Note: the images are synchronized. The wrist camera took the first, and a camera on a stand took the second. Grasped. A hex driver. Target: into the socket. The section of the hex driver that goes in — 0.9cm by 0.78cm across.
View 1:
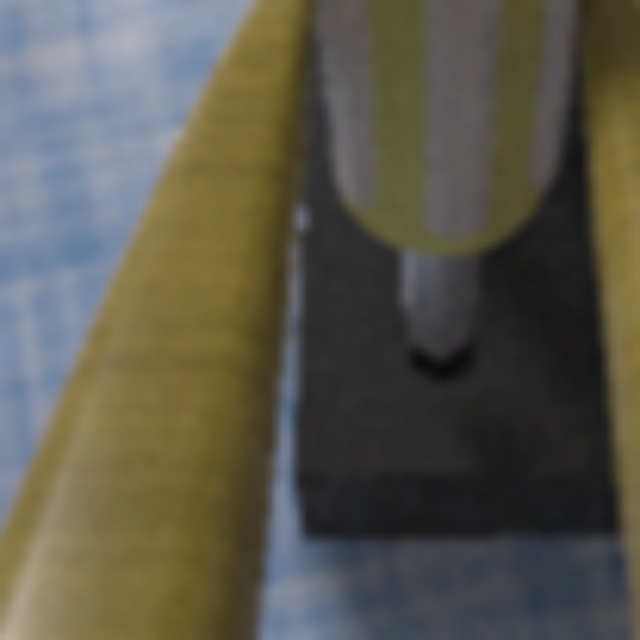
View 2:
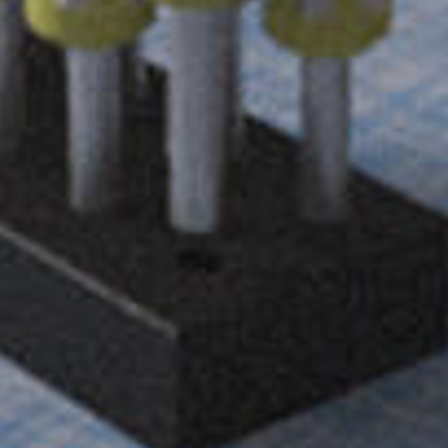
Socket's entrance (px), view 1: (443, 350)
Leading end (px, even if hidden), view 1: (439, 326)
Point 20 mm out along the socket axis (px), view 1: (444, 290)
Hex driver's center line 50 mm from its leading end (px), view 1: (442, 151)
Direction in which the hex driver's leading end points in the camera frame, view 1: [-0.01, 0.55, 0.84]
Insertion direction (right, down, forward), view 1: [-0.01, 0.55, 0.84]
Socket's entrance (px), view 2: (200, 260)
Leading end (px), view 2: (196, 223)
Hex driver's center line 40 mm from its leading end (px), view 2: (194, 17)
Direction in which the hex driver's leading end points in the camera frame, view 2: [-0.01, 0.91, 0.41]
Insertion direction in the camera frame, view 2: [-0.01, 0.91, 0.41]
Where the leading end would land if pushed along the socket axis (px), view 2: (196, 260)
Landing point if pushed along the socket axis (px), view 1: (438, 347)
